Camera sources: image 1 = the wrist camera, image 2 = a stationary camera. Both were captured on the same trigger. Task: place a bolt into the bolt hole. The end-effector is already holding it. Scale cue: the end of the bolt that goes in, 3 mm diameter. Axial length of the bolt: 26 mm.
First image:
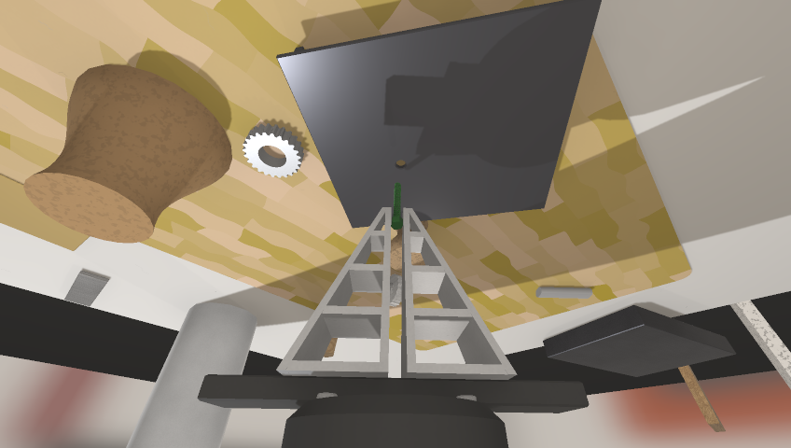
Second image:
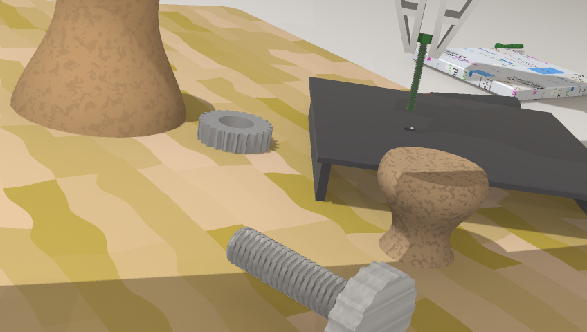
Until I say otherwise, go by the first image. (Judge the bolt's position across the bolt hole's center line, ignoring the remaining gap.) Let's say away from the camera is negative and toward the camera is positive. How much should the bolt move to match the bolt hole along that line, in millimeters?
+4.6 mm

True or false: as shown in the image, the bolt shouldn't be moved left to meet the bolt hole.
True

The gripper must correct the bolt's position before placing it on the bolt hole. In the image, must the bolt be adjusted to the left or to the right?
To the right

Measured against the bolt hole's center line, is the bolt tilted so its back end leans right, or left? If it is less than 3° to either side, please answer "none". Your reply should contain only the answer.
none

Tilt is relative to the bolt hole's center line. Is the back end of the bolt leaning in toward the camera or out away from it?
toward
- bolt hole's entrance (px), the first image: x=400, y=164
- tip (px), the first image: x=397, y=184
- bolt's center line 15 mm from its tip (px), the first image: x=397, y=206
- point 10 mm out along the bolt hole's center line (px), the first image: x=400, y=179
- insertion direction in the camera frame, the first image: [0.01, -0.77, 0.64]
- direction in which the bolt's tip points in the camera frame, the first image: [0.02, -0.69, 0.73]
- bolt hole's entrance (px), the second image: x=409, y=129
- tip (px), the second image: x=410, y=109
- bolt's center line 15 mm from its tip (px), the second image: x=419, y=67
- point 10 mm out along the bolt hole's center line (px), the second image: x=415, y=102
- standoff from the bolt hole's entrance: 8.4 mm
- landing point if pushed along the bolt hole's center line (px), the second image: x=405, y=132
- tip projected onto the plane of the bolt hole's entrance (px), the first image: x=397, y=172
